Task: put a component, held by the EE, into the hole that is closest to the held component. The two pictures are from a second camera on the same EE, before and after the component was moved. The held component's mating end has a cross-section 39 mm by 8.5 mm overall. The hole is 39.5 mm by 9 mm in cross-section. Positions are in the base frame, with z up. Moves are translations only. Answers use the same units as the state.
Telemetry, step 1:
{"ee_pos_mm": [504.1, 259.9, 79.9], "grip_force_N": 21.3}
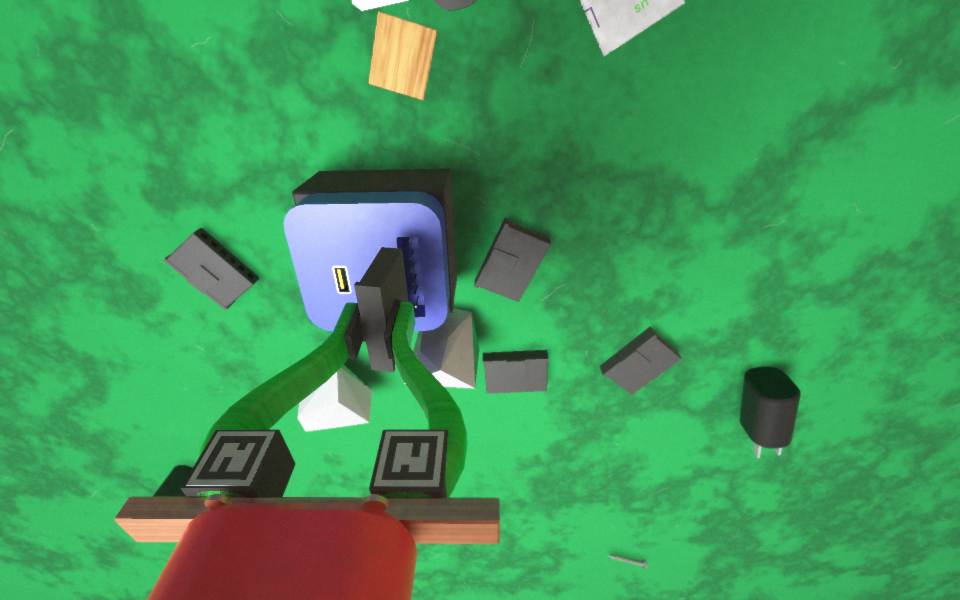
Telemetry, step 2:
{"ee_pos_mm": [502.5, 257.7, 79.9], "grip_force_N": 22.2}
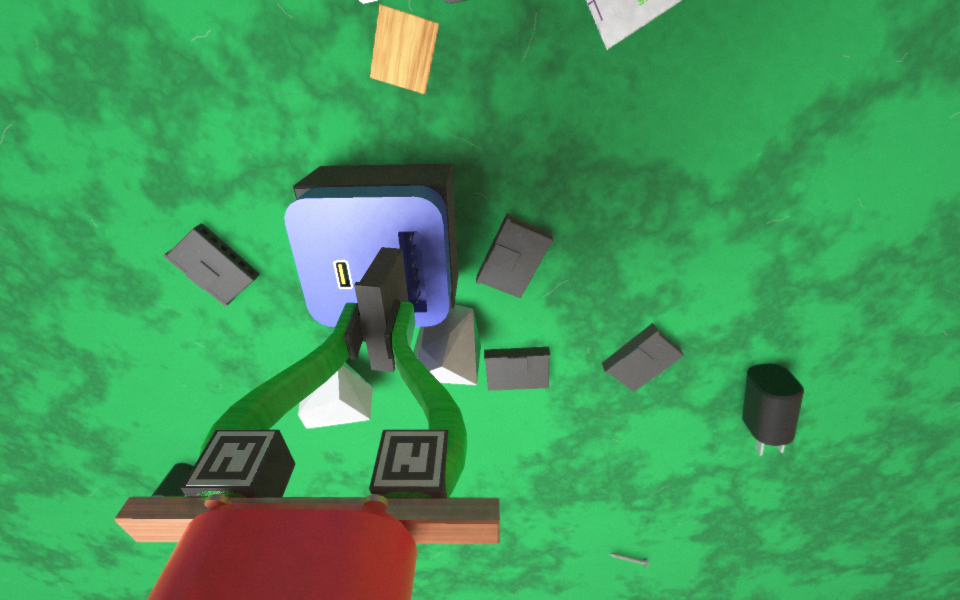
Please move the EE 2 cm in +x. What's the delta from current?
[20.0, 0.0, 0.0]

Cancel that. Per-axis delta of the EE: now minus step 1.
[-1.6, -2.2, 0.0]
